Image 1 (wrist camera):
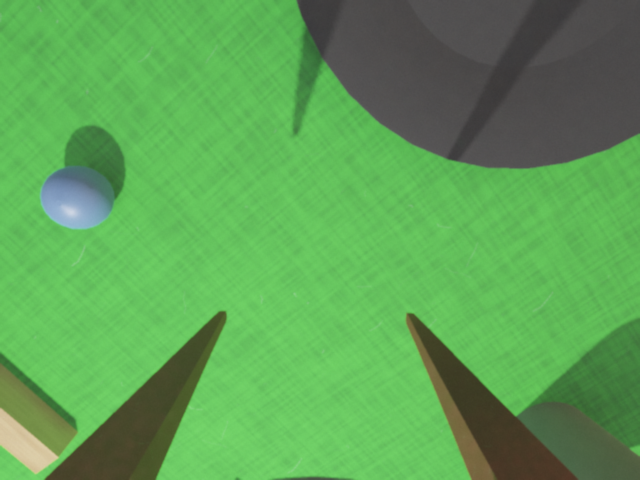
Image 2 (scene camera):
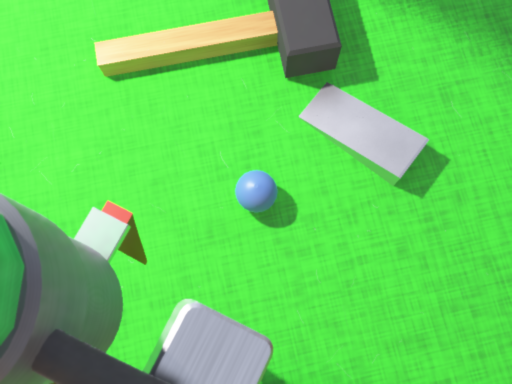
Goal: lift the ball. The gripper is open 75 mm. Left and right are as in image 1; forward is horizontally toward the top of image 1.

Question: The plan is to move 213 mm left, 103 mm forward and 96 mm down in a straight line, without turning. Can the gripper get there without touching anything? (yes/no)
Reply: no
